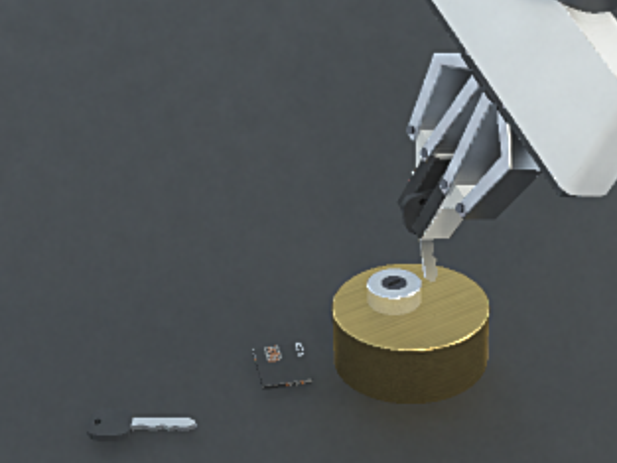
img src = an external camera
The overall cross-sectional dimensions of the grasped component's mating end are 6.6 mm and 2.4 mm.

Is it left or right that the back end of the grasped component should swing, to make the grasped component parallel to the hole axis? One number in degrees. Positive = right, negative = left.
7
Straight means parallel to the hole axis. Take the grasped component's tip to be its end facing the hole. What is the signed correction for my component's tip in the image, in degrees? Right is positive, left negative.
-7°
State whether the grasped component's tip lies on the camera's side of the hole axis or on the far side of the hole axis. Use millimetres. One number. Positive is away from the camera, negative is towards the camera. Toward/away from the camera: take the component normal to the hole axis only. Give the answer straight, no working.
1.8
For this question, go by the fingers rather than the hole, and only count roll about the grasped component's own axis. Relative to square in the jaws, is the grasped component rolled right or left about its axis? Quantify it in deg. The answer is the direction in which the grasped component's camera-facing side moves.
Hard to tell from this view: probably between 49 degrees left and 13 degrees right. A closer look or another angle would help.
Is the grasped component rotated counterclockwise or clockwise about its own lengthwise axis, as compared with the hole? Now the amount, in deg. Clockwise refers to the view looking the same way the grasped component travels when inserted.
Hard to tell from this view: somewhere between 64 degrees clockwise and 2 degrees clockwise. I'd look again from closer, or from another side.
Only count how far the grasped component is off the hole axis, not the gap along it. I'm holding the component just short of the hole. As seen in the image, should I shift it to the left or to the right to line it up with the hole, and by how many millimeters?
To the left, 18.1 mm
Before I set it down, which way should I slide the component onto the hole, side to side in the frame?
Left
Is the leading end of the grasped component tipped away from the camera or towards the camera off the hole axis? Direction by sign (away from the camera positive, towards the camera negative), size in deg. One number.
1
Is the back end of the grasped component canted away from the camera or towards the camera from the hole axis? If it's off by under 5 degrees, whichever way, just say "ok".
ok
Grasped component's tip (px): [432, 280]
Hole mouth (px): [394, 282]
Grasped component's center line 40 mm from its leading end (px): [422, 208]
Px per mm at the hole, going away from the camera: 1.1
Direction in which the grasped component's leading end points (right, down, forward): [0.10, 0.78, 0.61]
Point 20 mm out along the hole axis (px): [394, 246]
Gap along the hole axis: 0.3 mm
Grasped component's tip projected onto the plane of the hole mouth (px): [432, 280]
